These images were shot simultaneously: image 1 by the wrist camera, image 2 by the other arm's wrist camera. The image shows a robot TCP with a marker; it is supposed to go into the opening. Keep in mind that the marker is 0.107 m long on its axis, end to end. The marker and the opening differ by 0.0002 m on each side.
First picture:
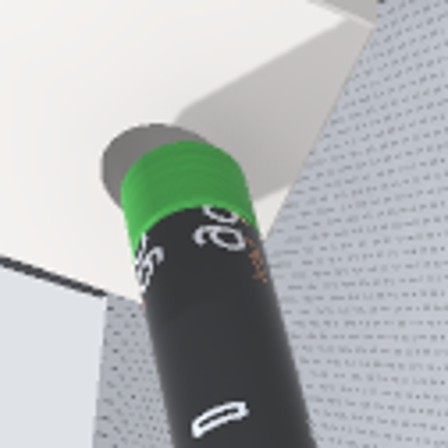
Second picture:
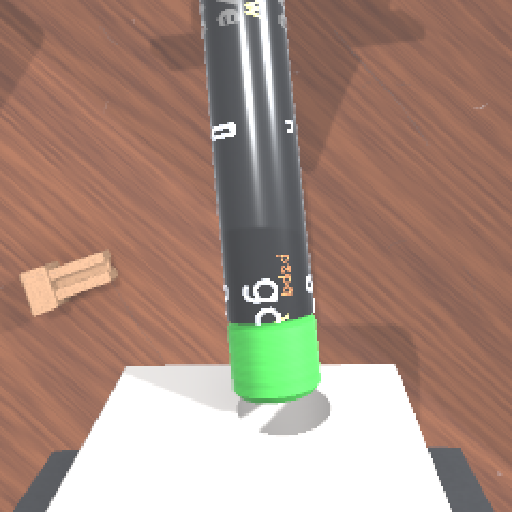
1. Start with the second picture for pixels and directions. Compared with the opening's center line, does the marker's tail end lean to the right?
No
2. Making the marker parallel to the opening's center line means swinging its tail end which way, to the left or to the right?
Right
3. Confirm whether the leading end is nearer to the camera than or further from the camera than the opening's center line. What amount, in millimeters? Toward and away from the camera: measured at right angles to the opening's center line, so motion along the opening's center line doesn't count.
Further, 2 mm
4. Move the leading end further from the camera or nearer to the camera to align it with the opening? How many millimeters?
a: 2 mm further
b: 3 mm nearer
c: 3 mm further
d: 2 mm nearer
d
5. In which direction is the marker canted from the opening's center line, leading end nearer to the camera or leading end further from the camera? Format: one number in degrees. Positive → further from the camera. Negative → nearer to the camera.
-13
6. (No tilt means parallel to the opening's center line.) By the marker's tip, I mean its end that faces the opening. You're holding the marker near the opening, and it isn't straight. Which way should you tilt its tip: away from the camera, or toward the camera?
away
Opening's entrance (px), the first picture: [166, 177]
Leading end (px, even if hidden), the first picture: [182, 187]
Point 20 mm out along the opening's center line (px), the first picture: [145, 315]
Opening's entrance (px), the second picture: [283, 406]
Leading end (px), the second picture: [277, 390]
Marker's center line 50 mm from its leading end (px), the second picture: [246, 51]
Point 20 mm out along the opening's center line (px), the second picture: [283, 269]
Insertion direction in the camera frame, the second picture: [0.00, 0.99, 0.13]
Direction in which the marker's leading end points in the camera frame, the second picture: [0.10, 0.99, -0.10]
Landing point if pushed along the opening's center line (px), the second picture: [277, 400]
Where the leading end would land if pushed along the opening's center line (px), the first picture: [184, 177]
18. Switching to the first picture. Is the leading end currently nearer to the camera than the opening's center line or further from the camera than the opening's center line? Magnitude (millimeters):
0 mm
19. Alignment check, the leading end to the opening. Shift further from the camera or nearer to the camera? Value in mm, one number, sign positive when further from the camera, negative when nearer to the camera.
0
